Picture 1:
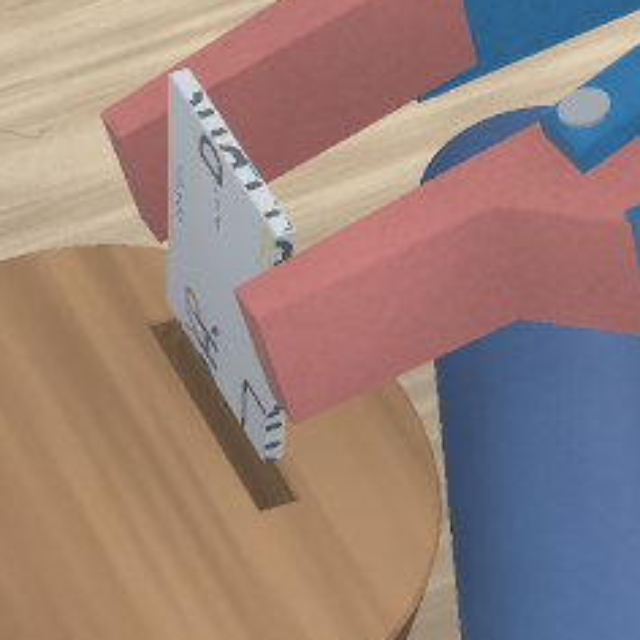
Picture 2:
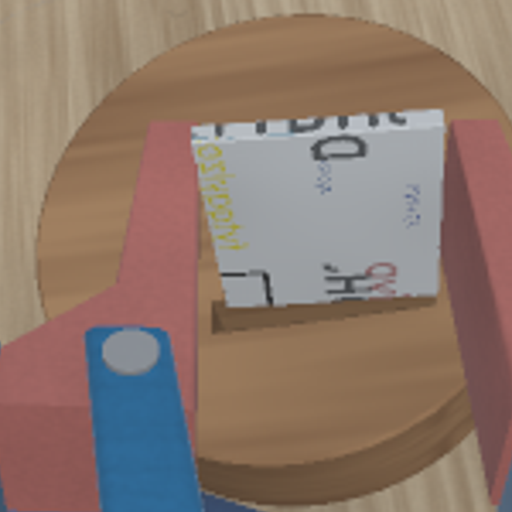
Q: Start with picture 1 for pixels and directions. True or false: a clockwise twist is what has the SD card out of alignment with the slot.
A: True

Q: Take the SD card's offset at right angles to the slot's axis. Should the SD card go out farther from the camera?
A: No

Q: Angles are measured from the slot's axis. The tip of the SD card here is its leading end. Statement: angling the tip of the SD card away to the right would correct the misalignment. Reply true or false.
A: false

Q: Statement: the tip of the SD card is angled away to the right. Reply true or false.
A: true
